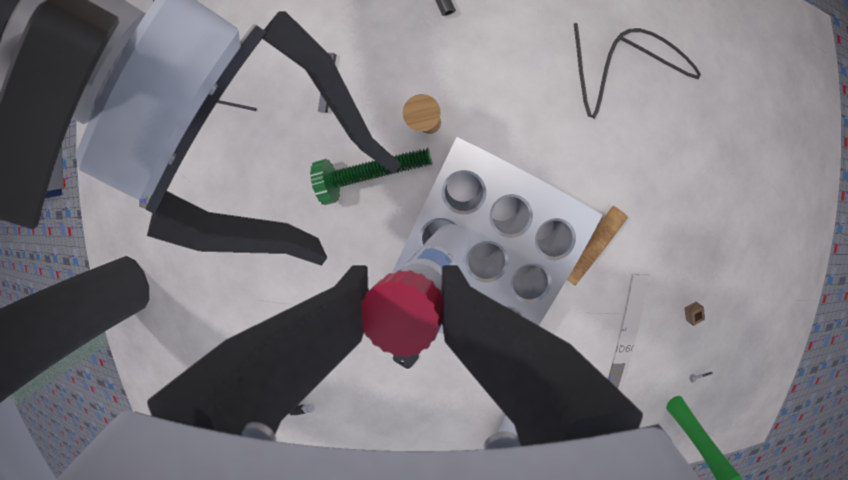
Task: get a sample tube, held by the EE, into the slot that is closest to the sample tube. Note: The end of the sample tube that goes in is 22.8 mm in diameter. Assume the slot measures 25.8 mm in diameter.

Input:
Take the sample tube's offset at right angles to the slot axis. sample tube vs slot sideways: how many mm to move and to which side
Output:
7 mm, left

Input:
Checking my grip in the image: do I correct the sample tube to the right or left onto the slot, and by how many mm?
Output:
Left, 7 mm

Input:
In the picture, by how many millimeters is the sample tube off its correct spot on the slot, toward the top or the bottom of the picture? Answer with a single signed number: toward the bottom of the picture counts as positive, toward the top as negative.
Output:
-1 mm

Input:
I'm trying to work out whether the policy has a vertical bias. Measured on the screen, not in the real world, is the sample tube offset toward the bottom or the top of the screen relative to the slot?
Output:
Top

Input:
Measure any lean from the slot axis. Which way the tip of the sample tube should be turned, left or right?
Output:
It should be turned to the left.

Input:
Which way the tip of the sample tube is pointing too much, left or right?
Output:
It points too much to the right.
